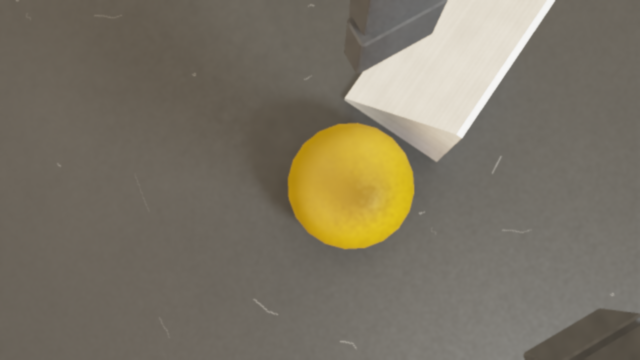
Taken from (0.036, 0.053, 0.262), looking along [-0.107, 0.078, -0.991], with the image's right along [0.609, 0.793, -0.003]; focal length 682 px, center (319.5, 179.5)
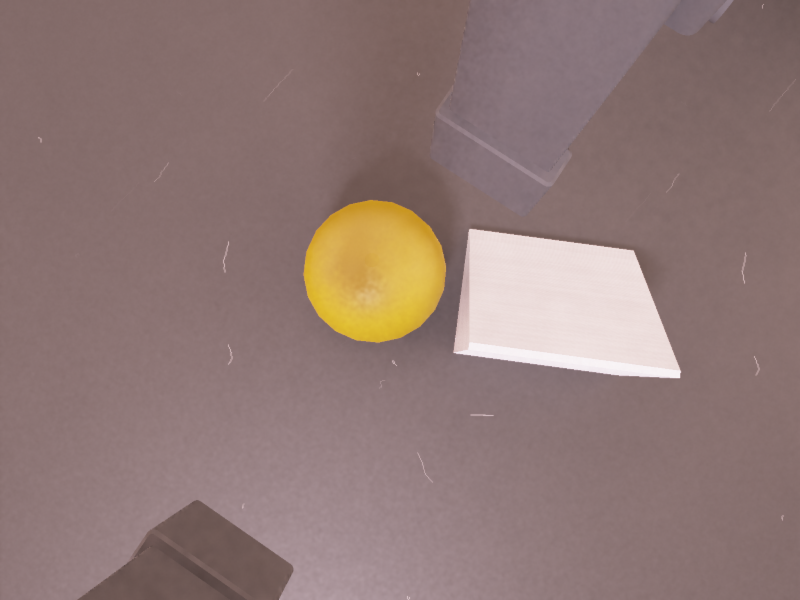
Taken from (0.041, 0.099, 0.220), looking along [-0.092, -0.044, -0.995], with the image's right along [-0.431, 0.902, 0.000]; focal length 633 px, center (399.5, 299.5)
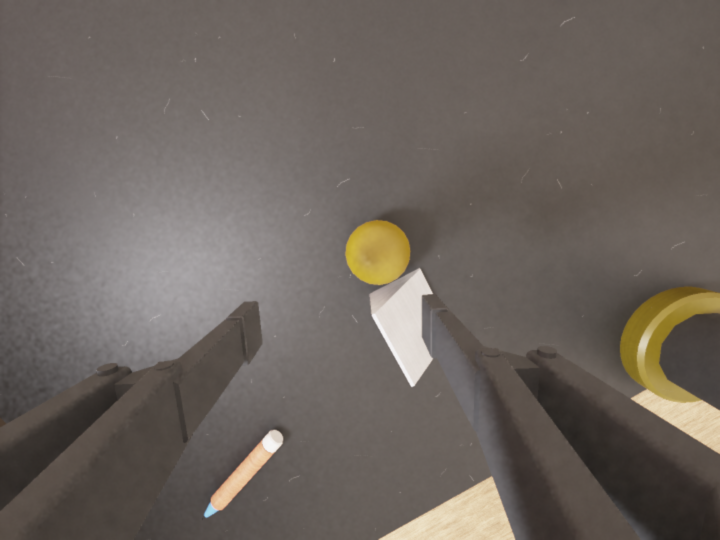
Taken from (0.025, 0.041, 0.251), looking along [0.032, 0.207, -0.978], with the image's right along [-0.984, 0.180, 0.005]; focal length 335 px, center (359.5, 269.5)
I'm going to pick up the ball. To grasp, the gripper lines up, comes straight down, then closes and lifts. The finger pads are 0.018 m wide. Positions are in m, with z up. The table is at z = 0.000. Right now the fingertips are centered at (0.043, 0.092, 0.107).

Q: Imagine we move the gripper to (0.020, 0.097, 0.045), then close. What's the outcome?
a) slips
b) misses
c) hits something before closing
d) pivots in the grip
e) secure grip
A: b

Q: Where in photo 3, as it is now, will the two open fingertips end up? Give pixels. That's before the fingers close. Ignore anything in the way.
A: (324, 287) and (439, 282)

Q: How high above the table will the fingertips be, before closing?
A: 0.045 m
